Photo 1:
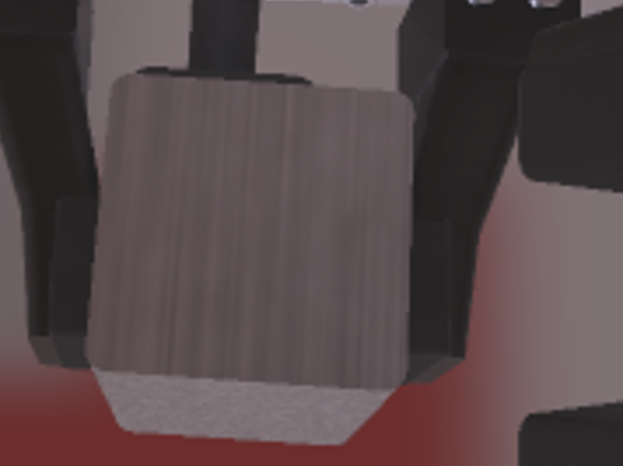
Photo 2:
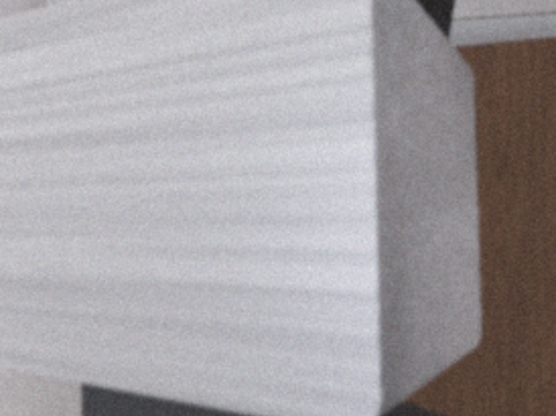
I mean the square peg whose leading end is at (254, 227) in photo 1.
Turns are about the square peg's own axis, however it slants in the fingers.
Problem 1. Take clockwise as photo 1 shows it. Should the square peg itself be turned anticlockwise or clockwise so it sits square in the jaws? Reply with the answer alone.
Anticlockwise
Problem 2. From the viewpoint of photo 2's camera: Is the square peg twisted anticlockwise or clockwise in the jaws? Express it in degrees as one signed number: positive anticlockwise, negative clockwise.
+2
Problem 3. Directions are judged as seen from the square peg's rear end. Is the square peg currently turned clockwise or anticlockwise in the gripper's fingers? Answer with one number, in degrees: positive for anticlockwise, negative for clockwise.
+2
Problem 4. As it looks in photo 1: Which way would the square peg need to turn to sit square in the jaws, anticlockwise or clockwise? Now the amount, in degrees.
Anticlockwise, 2°
